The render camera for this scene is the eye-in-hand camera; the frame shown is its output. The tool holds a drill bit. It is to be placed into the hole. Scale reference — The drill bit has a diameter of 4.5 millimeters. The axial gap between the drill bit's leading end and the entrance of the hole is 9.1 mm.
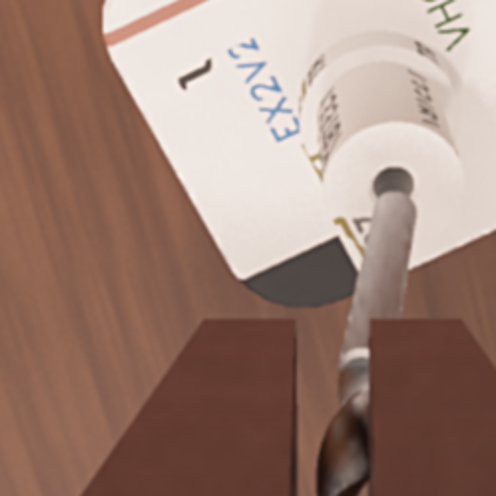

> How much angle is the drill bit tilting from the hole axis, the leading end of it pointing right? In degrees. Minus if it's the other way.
12
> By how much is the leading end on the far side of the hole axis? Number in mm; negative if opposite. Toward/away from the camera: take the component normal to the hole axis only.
-3
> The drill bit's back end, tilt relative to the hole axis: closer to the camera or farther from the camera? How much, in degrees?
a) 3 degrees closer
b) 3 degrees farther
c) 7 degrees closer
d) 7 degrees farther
a
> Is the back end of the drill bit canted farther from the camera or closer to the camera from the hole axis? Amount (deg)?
3 degrees closer
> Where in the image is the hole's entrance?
(394, 187)
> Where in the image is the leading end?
(395, 209)
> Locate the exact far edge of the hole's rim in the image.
(398, 206)
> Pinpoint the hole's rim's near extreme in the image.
(390, 168)
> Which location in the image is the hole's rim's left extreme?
(373, 192)
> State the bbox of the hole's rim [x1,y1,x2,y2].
[372, 168, 415, 206]
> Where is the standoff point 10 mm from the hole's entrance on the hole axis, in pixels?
(404, 237)
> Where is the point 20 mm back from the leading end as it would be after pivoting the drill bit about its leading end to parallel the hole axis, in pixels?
(420, 329)
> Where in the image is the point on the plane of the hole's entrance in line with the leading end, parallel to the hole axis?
(387, 165)
